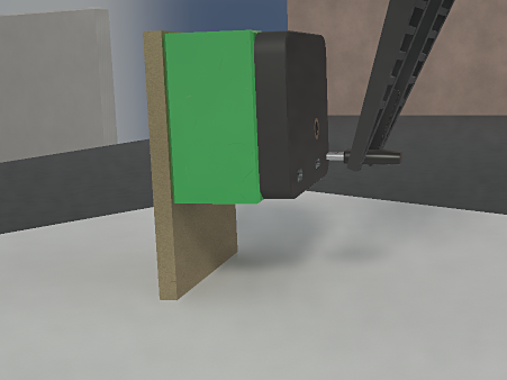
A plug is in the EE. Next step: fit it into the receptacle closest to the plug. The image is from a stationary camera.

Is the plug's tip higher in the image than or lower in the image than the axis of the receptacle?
Higher
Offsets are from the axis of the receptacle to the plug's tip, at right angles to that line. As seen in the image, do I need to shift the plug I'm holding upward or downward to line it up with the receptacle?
downward
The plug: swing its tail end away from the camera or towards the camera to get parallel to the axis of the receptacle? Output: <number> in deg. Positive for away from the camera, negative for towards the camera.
-1.1
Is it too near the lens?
Yes
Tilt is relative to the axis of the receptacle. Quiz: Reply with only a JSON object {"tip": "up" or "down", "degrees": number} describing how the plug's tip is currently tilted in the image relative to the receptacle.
{"tip": "up", "degrees": 2.0}
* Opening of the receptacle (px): (299, 175)
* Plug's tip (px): (327, 155)
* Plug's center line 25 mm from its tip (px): (392, 157)
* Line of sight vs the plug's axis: 80.5°
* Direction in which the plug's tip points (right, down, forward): [-0.98, -0.04, 0.20]
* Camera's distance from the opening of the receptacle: 32.1 cm
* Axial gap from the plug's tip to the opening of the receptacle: 11.8 mm
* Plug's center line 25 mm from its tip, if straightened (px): (392, 155)
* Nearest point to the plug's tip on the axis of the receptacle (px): (329, 175)
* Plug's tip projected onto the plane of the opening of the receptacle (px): (297, 156)
